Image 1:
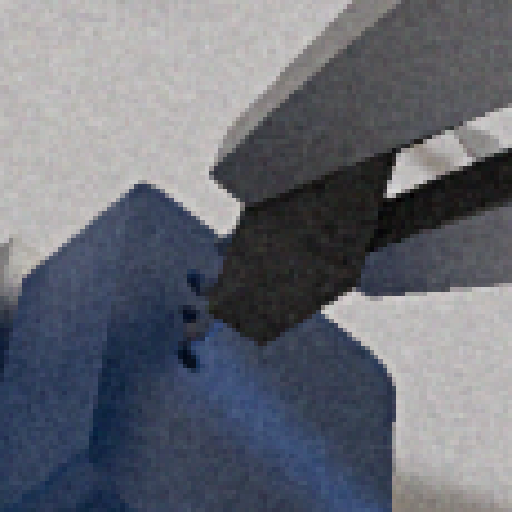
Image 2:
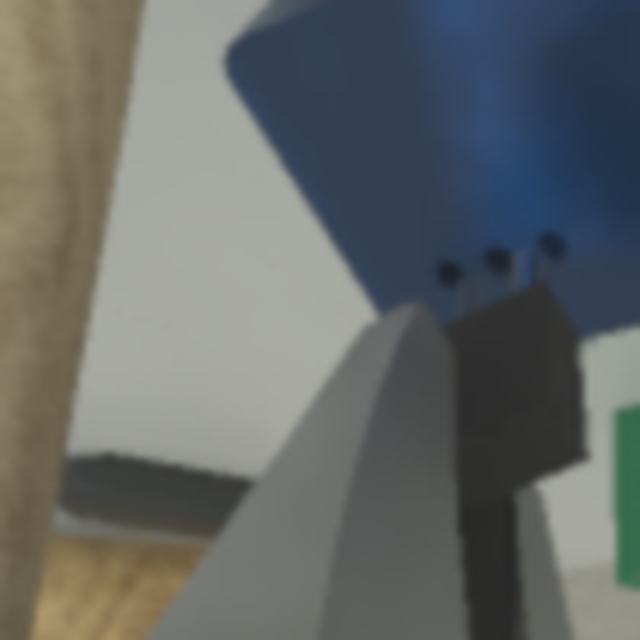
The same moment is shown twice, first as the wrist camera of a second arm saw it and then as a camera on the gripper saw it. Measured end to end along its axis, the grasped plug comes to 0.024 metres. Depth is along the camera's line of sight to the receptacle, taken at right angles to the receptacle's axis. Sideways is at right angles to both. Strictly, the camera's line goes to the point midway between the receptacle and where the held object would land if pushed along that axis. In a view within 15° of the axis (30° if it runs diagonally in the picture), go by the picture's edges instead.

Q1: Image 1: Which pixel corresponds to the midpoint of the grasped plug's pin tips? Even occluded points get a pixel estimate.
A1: [208, 290]
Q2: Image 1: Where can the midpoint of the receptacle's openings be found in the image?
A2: [193, 319]
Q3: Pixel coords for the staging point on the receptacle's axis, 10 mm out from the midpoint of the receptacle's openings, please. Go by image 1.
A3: [268, 261]
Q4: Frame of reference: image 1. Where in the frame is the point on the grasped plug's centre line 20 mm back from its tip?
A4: [330, 208]
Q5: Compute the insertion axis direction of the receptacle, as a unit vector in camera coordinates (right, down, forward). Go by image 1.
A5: [-0.61, 0.54, 0.58]
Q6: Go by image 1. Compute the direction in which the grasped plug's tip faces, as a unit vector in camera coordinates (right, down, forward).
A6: [-0.43, 0.37, 0.82]
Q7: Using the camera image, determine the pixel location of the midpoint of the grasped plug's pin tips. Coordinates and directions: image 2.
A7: [470, 285]
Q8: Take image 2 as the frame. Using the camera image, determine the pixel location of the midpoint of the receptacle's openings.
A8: [498, 261]
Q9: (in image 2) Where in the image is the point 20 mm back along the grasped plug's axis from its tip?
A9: [468, 445]
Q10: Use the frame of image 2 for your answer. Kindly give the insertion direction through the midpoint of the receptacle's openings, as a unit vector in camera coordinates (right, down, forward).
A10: [0.35, -0.59, 0.73]
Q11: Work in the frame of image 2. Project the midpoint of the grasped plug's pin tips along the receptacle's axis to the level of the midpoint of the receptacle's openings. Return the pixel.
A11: [479, 270]
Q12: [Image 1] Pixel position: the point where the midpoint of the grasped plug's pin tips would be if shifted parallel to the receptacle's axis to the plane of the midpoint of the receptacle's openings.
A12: [192, 302]
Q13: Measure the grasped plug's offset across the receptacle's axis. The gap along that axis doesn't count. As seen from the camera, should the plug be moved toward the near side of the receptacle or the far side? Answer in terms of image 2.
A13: near
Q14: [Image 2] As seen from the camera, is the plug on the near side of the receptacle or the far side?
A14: far
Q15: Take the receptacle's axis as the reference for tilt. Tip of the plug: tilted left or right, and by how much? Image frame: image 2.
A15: Left by 17°
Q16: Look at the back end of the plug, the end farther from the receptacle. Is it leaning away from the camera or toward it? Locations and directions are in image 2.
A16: Toward it
